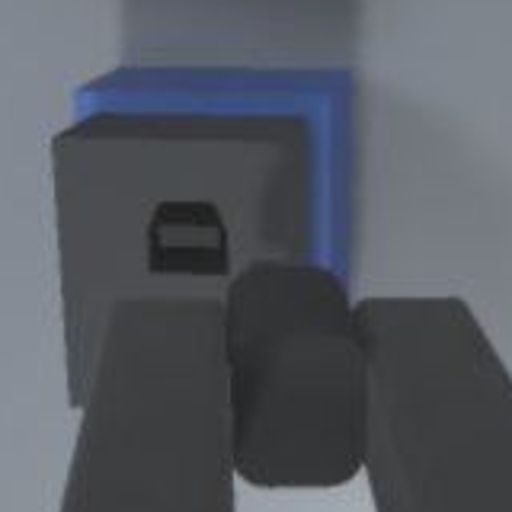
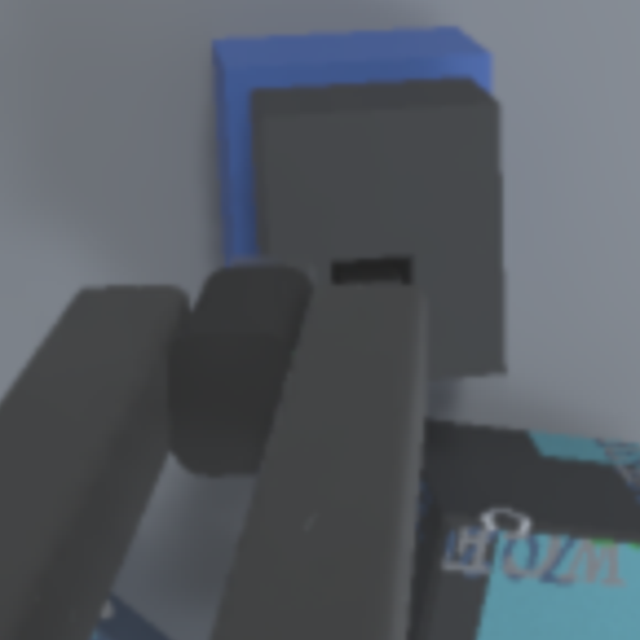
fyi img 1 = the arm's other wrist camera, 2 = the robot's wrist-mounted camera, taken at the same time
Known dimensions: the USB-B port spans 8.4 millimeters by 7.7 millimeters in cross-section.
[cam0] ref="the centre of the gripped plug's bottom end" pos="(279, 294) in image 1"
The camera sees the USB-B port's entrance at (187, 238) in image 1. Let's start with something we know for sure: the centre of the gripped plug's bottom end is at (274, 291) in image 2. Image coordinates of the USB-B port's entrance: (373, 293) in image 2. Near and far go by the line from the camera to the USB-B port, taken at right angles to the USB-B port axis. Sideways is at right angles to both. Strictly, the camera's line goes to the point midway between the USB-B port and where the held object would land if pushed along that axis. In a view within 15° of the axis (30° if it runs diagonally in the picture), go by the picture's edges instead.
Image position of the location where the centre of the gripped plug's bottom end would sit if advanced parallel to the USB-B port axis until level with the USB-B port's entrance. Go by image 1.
(290, 273)

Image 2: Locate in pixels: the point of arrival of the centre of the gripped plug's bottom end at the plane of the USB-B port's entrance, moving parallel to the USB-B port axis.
(267, 271)

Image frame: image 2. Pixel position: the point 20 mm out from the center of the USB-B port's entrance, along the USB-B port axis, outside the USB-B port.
(404, 353)

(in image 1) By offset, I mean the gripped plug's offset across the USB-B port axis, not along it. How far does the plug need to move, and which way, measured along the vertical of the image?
3.4 mm toward the top

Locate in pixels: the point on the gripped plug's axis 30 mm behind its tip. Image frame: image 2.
(236, 396)

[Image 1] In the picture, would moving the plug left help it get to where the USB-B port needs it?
Yes

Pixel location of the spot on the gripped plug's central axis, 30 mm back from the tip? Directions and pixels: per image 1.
(297, 403)

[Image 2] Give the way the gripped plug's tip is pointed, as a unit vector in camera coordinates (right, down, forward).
[-0.04, -0.24, 0.97]

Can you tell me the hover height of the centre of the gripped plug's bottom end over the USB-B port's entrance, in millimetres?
7.5 mm

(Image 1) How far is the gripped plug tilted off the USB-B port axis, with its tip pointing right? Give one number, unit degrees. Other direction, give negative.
-12

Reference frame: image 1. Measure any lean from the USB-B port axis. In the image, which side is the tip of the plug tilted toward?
Left

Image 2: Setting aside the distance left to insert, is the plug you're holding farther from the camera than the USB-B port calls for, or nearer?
Nearer
